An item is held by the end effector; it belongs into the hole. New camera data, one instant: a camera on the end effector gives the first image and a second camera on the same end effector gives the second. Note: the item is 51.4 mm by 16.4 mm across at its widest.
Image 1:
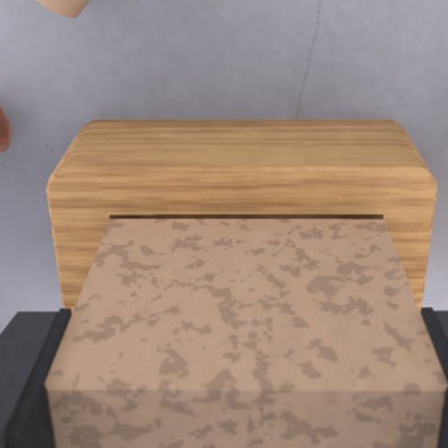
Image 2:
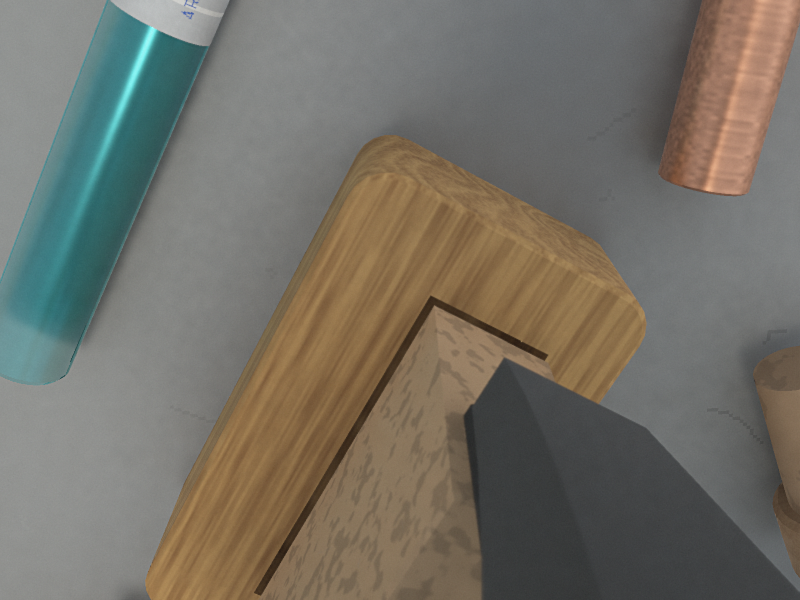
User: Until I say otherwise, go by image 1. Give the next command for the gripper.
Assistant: It's lined up and straight, so slide it straight in.
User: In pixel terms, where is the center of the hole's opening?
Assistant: (246, 252)
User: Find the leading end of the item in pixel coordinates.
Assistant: (247, 254)
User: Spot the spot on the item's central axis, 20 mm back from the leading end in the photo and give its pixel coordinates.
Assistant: (246, 326)
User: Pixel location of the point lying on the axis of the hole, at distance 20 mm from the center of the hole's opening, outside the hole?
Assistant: (246, 323)
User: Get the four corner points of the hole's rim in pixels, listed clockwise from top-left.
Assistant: (109, 214), (383, 214), (376, 288), (116, 288)
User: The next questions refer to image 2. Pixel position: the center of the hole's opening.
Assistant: (392, 480)
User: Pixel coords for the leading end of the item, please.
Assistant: (394, 487)
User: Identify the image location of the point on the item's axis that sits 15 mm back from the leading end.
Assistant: (393, 559)
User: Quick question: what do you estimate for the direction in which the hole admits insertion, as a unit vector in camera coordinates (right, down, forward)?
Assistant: [0.00, -0.37, 0.93]
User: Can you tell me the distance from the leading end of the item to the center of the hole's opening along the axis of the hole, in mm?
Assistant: 1.2
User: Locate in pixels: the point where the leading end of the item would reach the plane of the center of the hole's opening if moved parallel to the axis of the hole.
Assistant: (394, 482)
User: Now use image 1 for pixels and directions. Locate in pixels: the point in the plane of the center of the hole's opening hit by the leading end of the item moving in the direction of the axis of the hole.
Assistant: (247, 250)
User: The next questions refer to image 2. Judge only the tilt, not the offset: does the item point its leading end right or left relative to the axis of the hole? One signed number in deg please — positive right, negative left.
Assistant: 0
